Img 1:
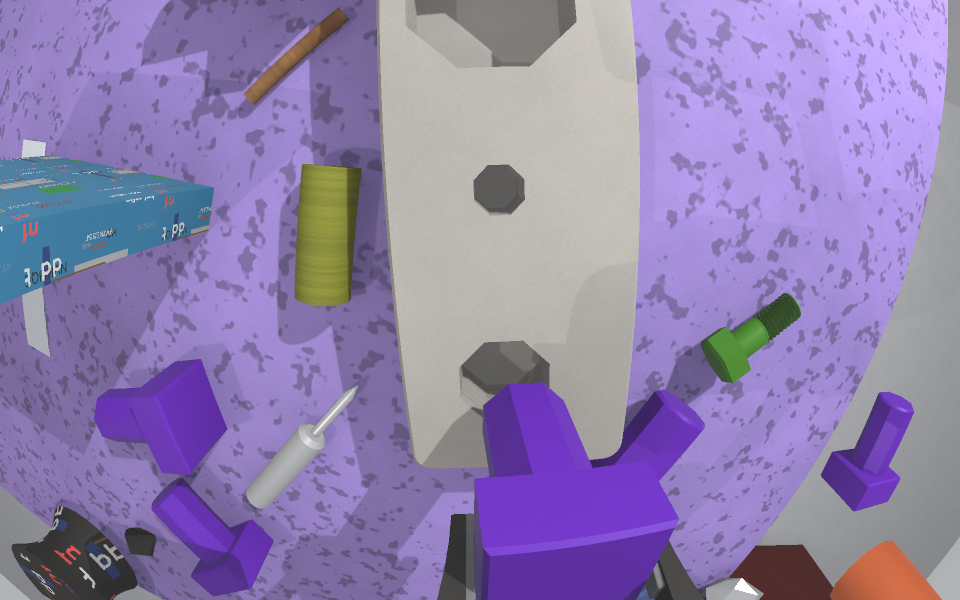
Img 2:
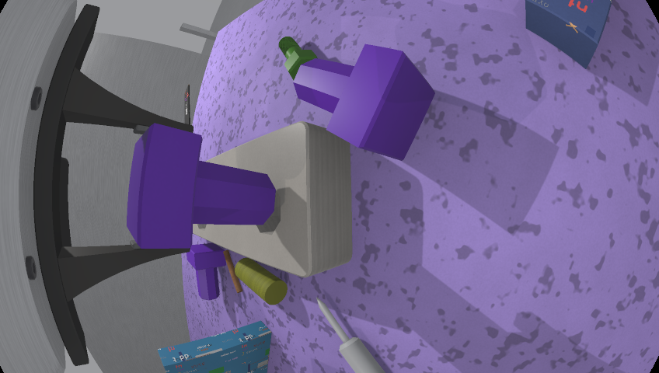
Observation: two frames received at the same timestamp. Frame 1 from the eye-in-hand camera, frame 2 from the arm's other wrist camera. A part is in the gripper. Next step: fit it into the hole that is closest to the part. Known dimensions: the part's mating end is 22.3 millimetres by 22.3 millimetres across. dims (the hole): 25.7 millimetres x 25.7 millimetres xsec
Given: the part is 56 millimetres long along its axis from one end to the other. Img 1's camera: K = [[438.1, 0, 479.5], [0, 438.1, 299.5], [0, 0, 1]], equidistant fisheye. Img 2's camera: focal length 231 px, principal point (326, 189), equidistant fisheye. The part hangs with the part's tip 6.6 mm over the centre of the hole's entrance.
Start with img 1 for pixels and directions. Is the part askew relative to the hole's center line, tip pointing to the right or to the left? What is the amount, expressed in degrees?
4° left
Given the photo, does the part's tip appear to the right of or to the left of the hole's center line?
Right
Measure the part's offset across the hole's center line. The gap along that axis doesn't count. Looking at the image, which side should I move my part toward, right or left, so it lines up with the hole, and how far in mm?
Left, 4 mm
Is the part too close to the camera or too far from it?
Too far
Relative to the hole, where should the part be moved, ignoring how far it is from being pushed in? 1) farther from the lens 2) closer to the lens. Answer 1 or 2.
2
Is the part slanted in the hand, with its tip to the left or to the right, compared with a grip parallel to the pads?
Left
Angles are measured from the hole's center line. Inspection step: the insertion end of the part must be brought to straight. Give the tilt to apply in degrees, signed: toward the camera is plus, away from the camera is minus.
-7°
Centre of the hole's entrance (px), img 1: (504, 382)
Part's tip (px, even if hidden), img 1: (522, 413)
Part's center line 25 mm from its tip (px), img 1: (540, 477)
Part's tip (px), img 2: (260, 199)
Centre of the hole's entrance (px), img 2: (264, 208)
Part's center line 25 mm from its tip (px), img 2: (211, 194)
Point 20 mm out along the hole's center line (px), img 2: (228, 209)
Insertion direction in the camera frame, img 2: [0.66, 0.02, 0.75]
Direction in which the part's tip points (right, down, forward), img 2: [0.57, 0.11, 0.81]
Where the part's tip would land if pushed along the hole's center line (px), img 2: (272, 199)
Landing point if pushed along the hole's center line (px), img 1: (520, 402)
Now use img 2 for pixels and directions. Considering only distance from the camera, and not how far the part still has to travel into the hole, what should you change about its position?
Move it farther from the camera
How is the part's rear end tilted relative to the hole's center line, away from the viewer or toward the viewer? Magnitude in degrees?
7° toward
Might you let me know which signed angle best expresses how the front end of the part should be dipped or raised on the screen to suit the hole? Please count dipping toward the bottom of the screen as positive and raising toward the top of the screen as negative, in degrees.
-5°
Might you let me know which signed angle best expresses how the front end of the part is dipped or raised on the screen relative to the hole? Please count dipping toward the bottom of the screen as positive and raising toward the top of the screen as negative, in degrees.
+5°
